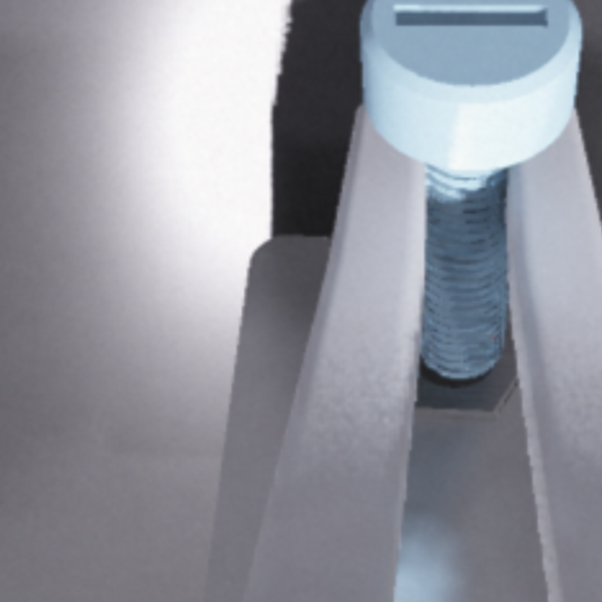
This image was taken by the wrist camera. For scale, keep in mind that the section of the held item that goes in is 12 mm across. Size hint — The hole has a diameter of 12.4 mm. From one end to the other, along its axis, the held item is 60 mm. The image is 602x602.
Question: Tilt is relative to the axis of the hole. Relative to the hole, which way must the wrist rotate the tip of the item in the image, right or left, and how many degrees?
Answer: Left, 4.7 degrees

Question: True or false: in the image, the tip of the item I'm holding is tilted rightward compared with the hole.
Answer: True

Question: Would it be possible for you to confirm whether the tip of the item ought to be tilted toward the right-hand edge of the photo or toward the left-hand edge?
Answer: It ought to be tilted toward the left-hand edge.

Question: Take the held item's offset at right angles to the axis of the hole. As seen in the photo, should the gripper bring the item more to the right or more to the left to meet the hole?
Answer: It should bring it more to the left.
